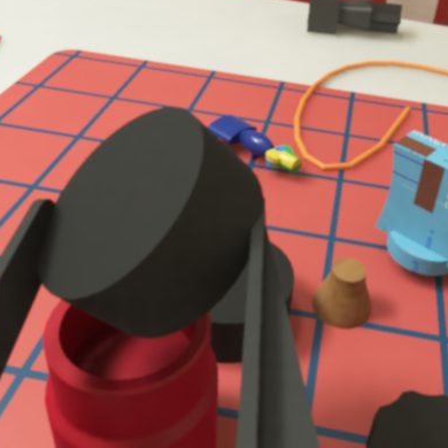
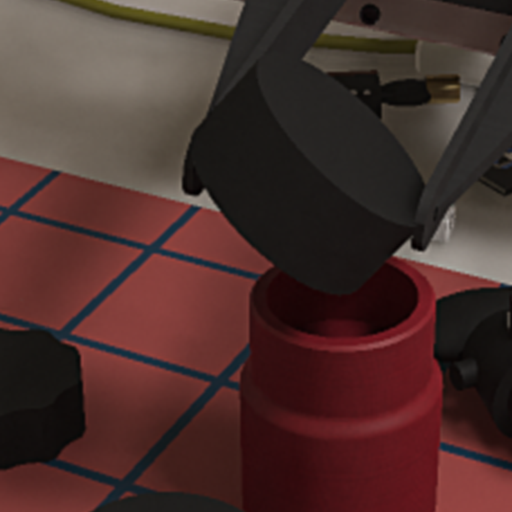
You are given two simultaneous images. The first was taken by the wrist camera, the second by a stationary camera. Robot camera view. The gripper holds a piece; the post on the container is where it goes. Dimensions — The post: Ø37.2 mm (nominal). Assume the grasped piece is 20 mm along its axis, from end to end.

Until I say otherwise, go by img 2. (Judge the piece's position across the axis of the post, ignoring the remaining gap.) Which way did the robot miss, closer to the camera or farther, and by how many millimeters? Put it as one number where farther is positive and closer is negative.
-2 mm
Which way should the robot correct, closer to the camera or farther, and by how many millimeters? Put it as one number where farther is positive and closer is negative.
+2 mm
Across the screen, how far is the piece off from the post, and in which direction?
13 mm to the left
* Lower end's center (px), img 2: [277, 208]
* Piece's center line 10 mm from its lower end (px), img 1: [150, 219]
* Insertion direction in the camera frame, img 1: [-0.09, 0.82, 0.57]
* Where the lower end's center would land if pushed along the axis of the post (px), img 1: [183, 307]
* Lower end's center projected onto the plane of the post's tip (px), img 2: [278, 300]
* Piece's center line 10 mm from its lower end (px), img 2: [311, 173]
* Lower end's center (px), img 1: [182, 241]
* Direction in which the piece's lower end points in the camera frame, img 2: [-0.62, 0.59, 0.51]
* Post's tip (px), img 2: [342, 295]
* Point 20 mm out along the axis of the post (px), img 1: [123, 258]
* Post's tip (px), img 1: [129, 322]
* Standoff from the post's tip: 21 mm
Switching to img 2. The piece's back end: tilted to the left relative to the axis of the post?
No
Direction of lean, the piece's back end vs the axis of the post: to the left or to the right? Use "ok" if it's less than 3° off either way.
Right
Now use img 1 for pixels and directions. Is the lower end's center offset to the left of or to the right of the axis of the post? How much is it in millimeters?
13 mm right
